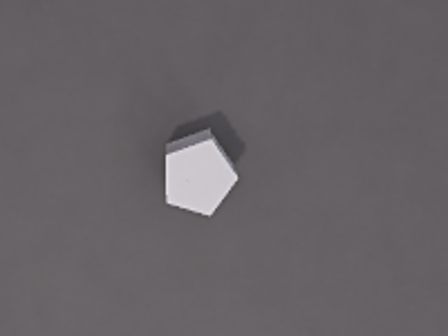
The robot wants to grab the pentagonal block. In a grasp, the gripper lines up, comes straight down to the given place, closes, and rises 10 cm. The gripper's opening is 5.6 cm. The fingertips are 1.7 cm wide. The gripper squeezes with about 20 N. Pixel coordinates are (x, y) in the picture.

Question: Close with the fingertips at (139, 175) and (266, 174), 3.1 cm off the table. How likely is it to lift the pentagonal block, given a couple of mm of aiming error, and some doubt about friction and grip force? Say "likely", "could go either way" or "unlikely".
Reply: unlikely
